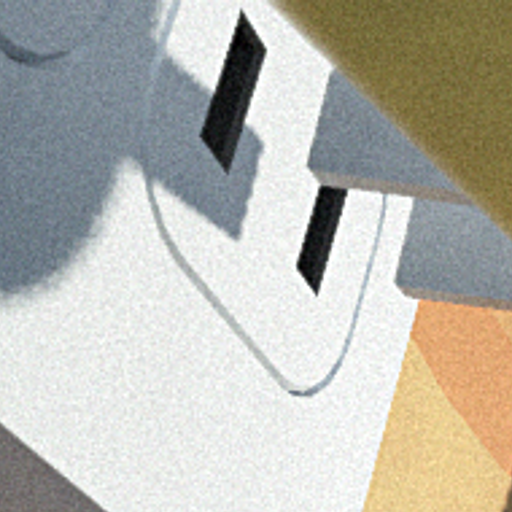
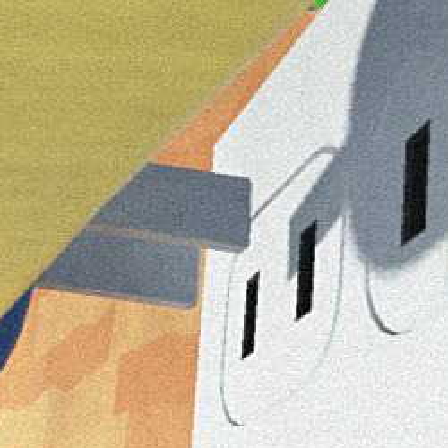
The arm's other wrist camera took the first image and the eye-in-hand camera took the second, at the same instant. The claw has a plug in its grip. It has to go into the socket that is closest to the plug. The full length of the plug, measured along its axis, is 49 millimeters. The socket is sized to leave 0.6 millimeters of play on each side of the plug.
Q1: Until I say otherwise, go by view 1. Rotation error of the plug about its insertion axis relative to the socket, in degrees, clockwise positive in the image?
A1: -4
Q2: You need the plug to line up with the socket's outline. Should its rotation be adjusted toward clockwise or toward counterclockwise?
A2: It should be adjusted toward clockwise.
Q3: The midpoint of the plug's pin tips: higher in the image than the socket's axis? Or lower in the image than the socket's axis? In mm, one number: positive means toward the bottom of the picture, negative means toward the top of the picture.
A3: 0.7
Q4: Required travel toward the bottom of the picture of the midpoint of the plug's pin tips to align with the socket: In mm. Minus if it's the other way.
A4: -0.7
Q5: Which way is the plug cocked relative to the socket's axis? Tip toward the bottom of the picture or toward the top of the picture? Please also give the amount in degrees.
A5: 0°
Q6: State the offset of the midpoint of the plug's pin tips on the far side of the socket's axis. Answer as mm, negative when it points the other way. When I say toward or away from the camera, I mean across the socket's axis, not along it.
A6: -3.6
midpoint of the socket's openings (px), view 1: (281, 162)
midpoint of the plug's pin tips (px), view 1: (365, 186)
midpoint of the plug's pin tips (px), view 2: (222, 248)
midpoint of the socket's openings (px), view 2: (276, 294)
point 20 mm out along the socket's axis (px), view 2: (63, 262)
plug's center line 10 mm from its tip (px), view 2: (113, 232)
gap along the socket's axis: 6.3 mm
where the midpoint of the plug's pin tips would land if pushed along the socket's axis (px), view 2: (290, 259)
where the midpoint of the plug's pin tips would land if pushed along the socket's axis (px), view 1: (251, 170)
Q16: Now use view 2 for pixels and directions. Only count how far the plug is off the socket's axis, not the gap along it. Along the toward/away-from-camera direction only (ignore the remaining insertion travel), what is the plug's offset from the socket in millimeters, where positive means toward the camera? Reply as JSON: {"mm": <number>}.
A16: {"mm": 1.5}
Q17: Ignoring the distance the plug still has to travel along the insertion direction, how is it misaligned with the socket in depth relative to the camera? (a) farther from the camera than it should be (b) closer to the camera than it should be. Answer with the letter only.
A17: b
